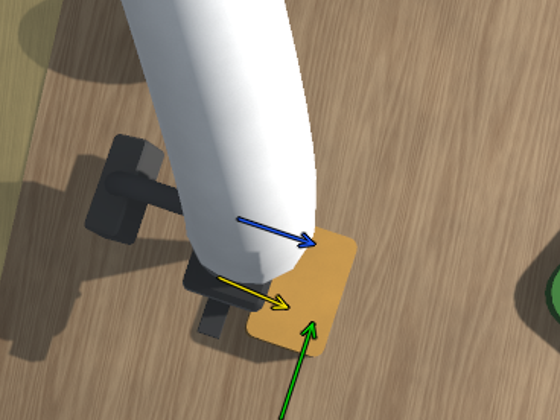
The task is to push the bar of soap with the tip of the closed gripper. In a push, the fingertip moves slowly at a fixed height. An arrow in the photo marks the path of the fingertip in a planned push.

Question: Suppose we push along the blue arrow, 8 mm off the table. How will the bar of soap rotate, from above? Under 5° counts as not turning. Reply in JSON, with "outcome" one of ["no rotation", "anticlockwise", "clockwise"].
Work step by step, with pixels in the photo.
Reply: The push goes from (238, 219) to (313, 244).
In the photo, it goes mostly right.
The center of mass is at (300, 288).
The push's line passes above the center of mass.
Pushing right, above the center of mass, turns it clockwise.
Answer: {"outcome": "clockwise"}
